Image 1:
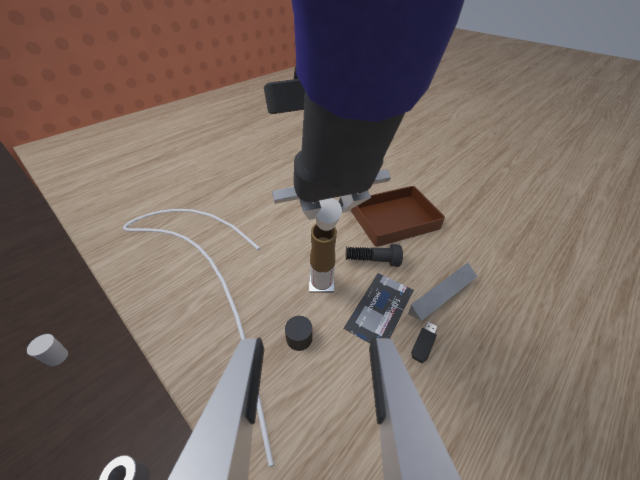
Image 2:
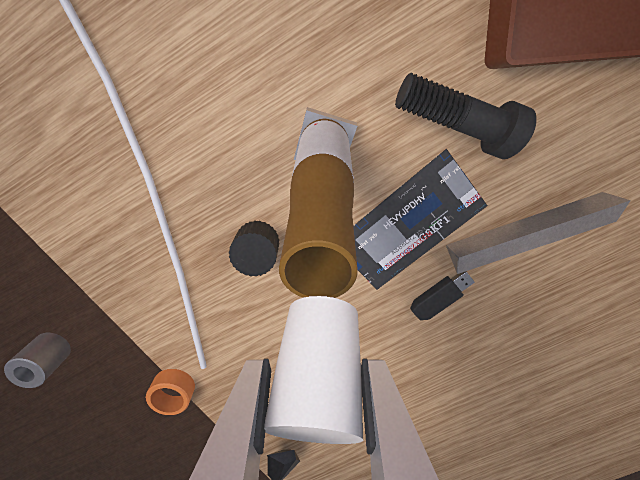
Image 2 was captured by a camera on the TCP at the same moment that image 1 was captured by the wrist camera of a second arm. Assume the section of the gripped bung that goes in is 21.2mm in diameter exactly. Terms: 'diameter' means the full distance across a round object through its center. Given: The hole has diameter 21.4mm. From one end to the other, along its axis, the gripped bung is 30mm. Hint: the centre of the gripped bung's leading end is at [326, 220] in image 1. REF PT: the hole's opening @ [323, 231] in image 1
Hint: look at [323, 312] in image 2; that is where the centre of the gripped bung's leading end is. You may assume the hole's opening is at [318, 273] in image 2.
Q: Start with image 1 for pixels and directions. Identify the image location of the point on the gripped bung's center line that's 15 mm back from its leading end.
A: [327, 215]
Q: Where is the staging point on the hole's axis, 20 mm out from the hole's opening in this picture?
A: [324, 219]
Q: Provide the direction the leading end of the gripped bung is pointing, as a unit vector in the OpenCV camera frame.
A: [-0.04, 0.25, 0.97]
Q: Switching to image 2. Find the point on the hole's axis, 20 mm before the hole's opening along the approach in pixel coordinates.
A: [315, 321]
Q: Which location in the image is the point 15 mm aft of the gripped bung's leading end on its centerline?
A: [318, 367]
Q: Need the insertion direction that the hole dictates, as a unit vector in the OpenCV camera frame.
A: [0.03, -0.58, 0.81]
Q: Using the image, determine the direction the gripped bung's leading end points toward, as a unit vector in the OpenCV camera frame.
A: [0.09, -0.79, 0.60]
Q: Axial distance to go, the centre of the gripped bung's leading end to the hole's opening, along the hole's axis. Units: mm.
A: 17.1 mm
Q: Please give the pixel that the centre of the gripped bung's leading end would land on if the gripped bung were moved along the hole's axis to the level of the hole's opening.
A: [324, 272]
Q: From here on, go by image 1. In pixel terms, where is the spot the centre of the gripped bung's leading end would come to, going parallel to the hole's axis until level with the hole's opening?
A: [325, 230]
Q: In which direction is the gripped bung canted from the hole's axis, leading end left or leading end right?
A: left
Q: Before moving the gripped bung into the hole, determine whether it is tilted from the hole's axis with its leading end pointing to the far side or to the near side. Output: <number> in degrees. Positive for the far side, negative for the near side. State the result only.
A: +17
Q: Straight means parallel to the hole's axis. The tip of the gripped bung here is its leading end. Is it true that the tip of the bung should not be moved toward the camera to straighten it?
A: No
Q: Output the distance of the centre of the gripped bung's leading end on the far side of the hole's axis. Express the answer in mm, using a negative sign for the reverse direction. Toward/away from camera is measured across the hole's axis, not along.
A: +1.2
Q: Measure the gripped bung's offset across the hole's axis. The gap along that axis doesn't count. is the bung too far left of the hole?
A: no
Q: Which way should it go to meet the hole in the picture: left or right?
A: Left
